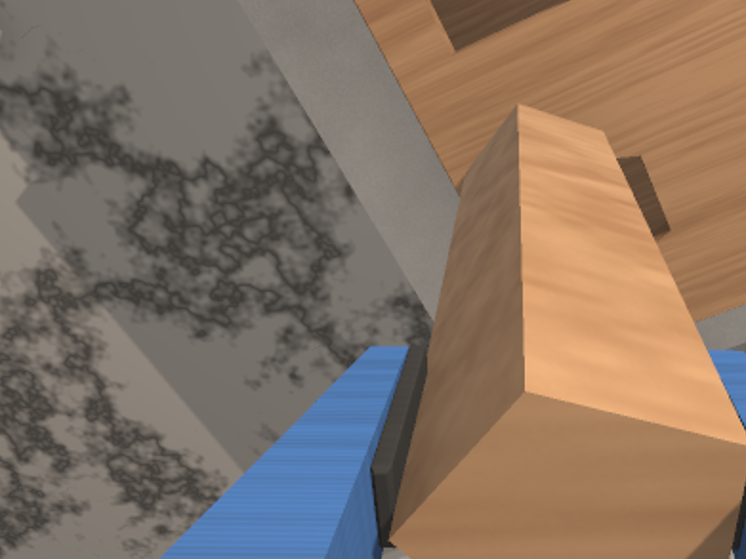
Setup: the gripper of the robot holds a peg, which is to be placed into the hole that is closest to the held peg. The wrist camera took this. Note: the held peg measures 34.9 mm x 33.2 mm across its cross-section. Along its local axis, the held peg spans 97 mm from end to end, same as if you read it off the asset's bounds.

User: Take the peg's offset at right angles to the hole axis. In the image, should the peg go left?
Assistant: No

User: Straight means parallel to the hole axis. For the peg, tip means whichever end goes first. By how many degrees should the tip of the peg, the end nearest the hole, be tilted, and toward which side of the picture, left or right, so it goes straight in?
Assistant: 2° to the right

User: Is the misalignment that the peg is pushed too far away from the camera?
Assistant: No

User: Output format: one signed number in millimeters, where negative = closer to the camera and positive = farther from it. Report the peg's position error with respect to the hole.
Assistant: -15

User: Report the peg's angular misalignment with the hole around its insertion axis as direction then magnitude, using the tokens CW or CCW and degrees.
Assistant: CW 25

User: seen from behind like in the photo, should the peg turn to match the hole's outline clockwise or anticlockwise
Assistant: anticlockwise

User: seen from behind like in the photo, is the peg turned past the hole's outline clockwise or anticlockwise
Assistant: clockwise
